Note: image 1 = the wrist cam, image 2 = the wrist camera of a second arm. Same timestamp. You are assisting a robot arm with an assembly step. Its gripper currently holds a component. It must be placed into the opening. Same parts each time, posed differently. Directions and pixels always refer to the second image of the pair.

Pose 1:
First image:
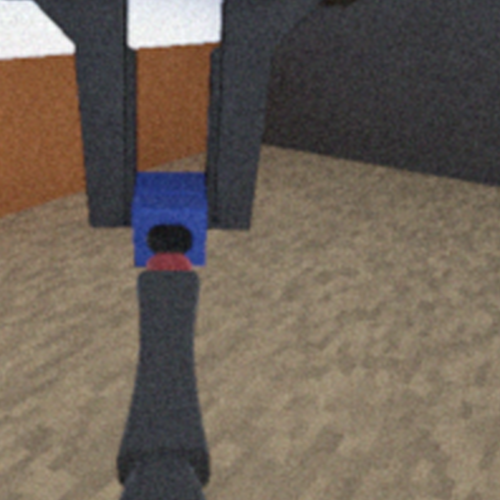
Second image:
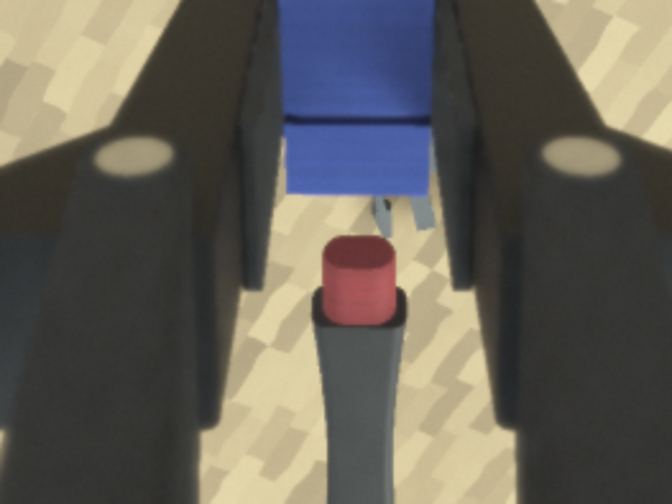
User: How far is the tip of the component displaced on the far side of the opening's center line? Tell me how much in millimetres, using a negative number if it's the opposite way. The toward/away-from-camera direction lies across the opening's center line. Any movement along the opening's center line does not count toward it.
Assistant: 0.0
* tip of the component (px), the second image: (359,251)
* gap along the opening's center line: 12.1 mm

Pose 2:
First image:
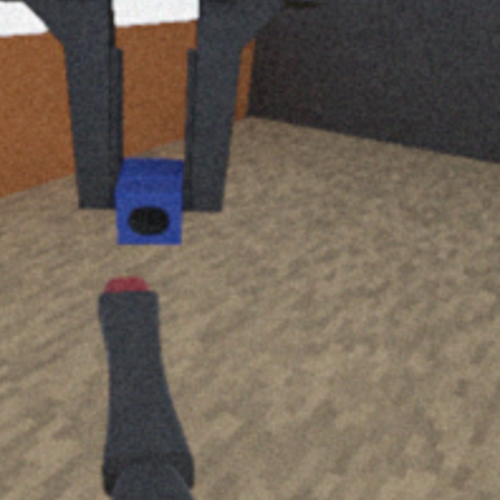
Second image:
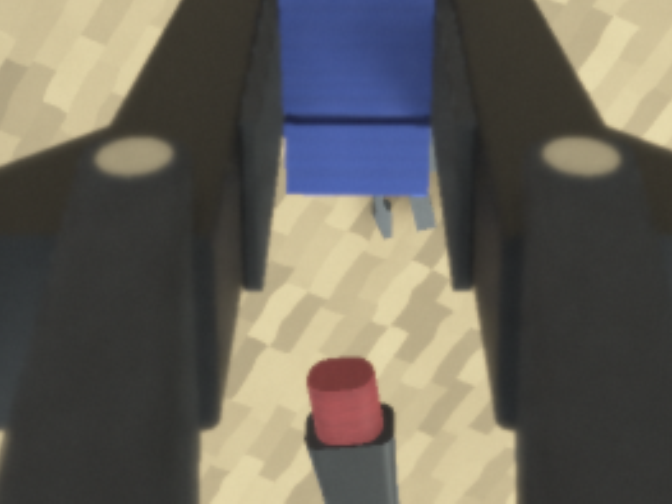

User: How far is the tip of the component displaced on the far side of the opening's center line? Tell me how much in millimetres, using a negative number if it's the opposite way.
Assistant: 0.0
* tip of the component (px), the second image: (340,373)
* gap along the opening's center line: 30.2 mm

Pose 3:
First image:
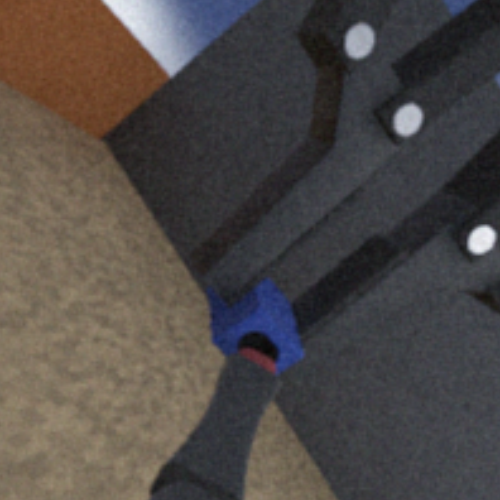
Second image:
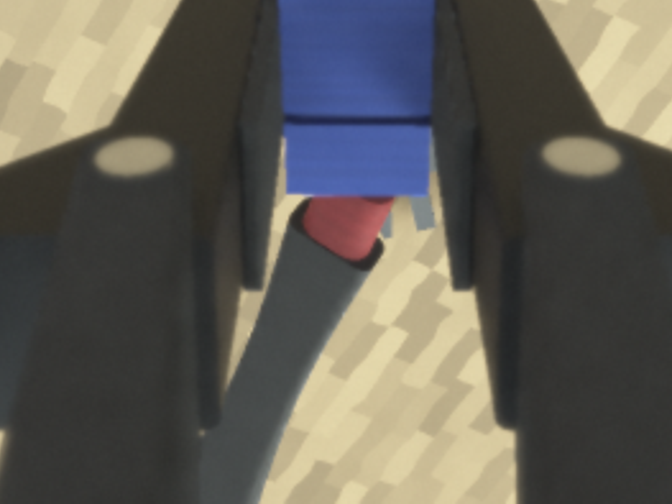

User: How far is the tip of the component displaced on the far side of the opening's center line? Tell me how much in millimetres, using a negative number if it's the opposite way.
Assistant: 1.3
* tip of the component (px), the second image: (361,179)
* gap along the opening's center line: 3.5 mm

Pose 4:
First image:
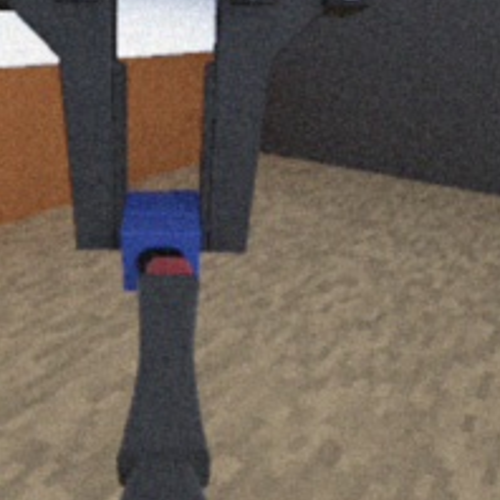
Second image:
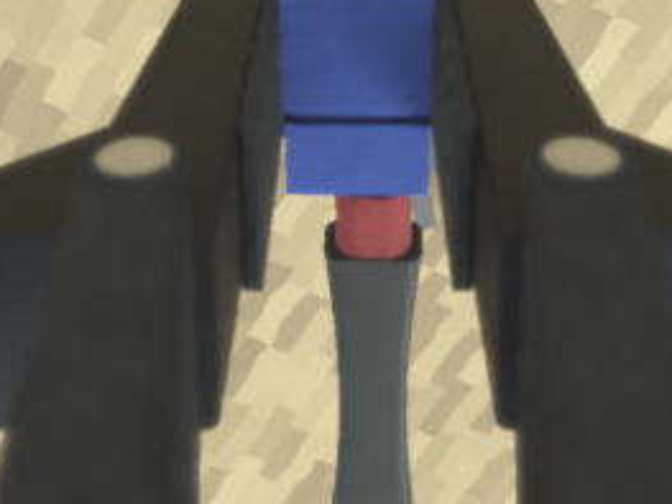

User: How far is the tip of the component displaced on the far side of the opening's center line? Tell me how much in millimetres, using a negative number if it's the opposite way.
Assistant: 0.1
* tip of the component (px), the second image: (373,182)
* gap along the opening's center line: 2.8 mm

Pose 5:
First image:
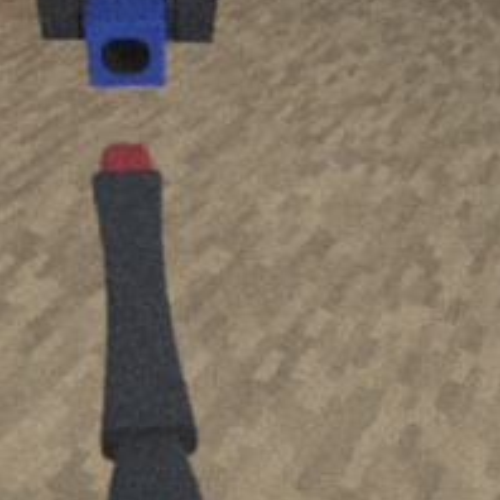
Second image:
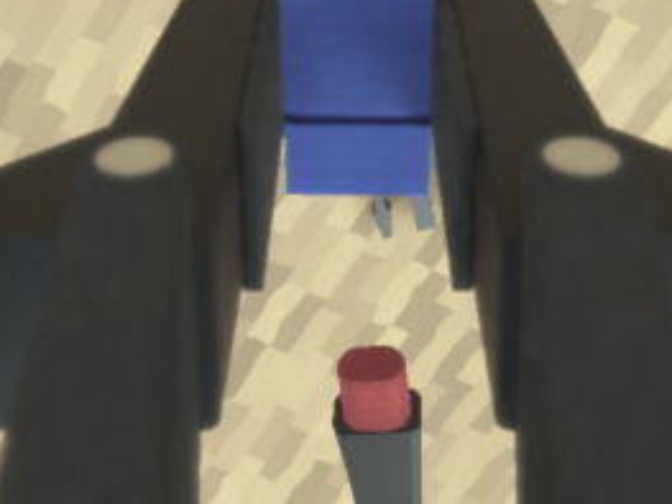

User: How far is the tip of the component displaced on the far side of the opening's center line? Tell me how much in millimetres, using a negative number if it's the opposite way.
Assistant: 0.8
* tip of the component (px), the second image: (370,363)
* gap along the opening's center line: 29.4 mm
